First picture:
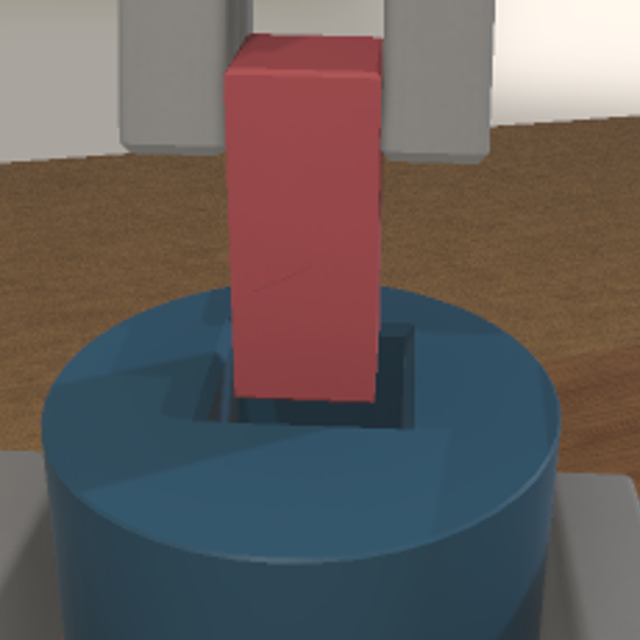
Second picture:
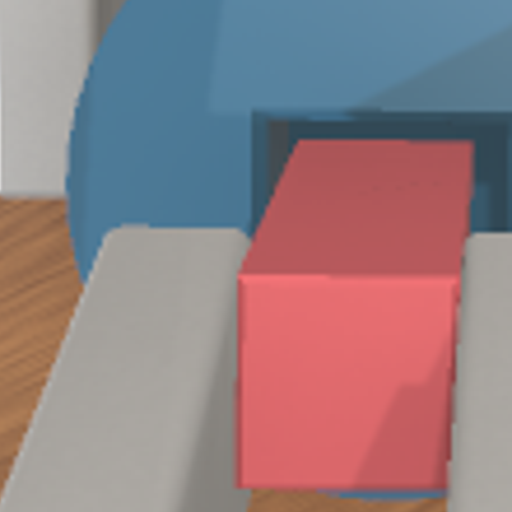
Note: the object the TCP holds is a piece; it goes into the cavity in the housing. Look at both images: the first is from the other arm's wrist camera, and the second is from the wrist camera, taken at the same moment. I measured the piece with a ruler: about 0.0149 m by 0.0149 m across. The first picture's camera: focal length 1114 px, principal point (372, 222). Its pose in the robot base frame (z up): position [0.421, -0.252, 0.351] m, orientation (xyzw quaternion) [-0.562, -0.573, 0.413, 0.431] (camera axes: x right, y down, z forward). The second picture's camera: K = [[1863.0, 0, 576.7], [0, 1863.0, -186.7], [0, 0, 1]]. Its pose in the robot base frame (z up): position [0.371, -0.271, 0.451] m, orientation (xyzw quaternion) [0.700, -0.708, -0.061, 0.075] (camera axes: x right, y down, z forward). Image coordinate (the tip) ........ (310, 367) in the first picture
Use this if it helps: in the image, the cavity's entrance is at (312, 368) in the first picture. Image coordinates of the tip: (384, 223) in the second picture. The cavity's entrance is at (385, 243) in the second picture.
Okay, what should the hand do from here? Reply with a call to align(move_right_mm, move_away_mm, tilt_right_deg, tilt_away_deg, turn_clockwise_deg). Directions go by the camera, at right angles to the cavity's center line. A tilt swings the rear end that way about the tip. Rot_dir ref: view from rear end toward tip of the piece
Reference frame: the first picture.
align(0.2, 2.2, 0, 0, 0)
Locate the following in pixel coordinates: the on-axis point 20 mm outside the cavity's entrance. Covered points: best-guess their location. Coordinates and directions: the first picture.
(312, 208)
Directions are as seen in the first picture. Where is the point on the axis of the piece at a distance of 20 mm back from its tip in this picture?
(310, 203)
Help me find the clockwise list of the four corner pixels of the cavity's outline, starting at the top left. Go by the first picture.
(235, 321), (405, 328), (402, 422), (205, 415)
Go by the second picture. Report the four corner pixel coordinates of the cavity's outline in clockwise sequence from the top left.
(265, 122), (508, 126), (503, 361), (262, 358)
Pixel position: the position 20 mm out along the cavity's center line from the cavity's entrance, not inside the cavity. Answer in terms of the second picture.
(366, 324)
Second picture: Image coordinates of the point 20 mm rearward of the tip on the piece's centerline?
(366, 302)
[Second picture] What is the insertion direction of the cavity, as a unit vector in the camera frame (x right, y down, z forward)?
[-0.03, -0.08, 1.00]
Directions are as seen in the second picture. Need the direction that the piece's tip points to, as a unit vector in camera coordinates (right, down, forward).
[-0.03, -0.08, 1.00]
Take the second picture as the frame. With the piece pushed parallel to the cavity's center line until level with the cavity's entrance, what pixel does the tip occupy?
(385, 218)
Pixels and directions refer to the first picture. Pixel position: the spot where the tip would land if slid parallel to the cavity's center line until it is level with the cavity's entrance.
(310, 378)
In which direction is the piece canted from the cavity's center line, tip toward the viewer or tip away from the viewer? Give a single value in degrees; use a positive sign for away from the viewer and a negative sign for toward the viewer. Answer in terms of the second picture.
0
